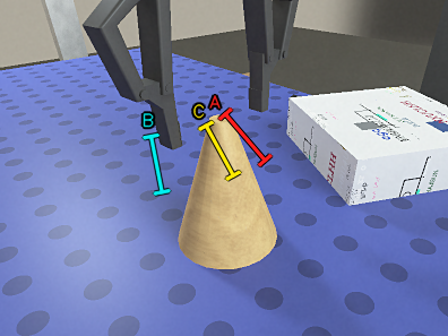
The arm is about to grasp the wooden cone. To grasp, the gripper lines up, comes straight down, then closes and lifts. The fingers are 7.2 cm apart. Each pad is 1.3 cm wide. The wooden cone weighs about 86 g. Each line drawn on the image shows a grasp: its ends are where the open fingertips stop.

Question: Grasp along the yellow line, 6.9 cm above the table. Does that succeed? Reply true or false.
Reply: true
